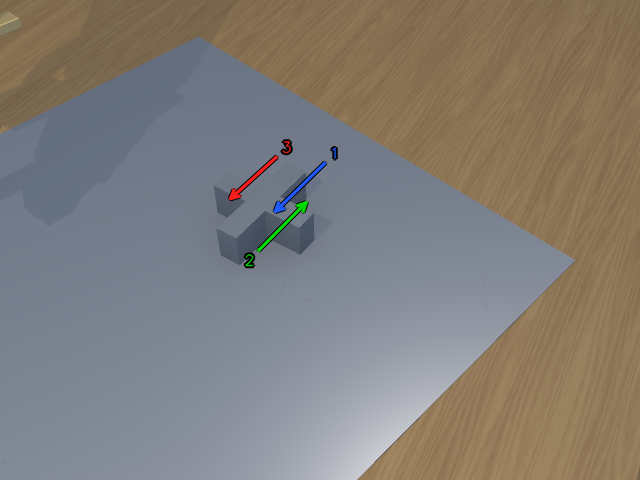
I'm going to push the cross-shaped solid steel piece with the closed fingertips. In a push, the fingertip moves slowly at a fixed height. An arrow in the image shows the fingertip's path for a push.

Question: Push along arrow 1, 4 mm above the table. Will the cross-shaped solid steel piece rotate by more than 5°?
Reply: No.
